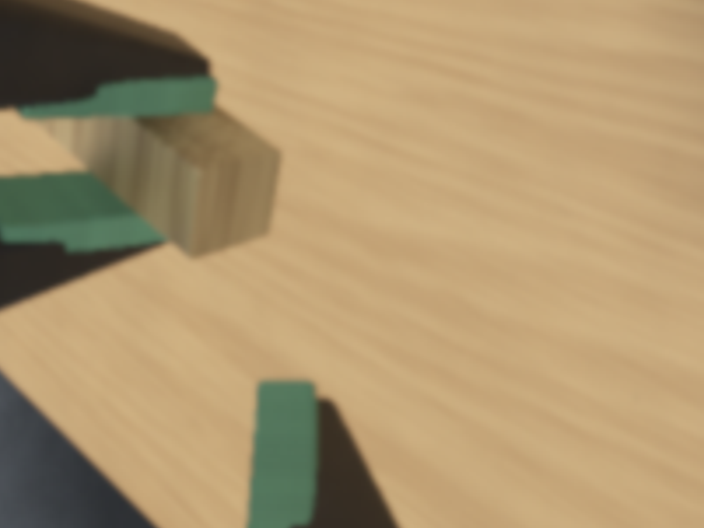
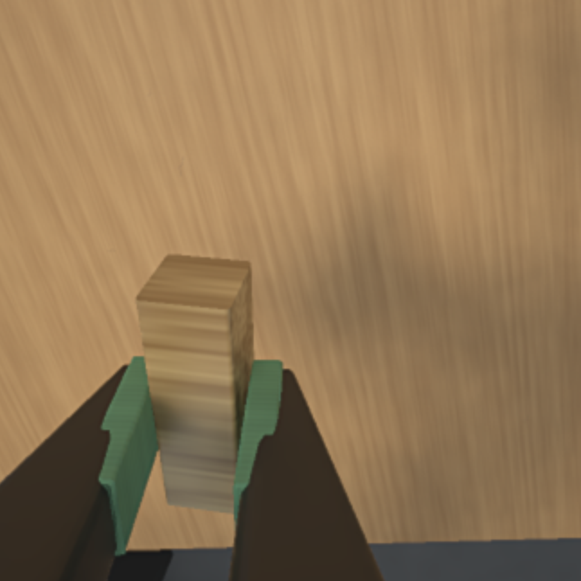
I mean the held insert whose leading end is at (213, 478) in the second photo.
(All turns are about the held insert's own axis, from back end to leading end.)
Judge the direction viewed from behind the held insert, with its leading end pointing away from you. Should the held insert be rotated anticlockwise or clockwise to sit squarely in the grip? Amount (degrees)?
8° anticlockwise
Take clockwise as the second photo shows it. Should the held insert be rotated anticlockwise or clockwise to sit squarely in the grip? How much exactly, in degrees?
8° anticlockwise
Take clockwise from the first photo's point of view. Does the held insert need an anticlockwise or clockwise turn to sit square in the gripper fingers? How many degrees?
8° clockwise
